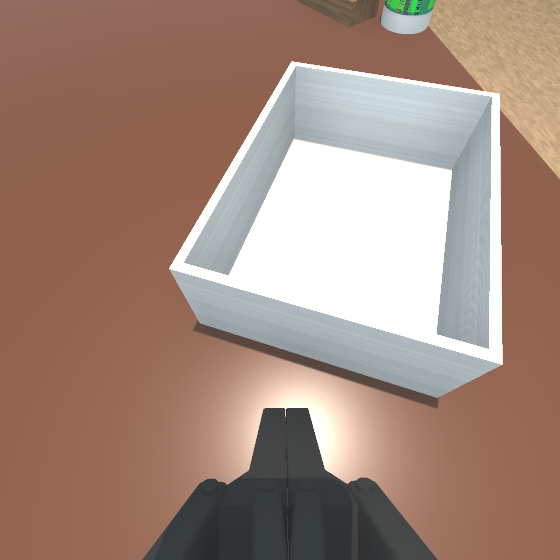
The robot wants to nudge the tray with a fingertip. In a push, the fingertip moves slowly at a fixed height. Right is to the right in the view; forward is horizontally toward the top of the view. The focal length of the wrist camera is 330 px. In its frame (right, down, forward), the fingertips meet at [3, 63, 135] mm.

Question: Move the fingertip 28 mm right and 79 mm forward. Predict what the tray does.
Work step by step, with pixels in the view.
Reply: The push goes from [286, 434] to [336, 271].
In the view, it goes mostly up.
The center of mass is at [351, 215]. Projected to the push's height, it's at [348, 228].
The push's line passes through the center of mass.
Pushing up, through the center of mass, slides it with almost no turn.
Answer: It slides along with almost no turn.
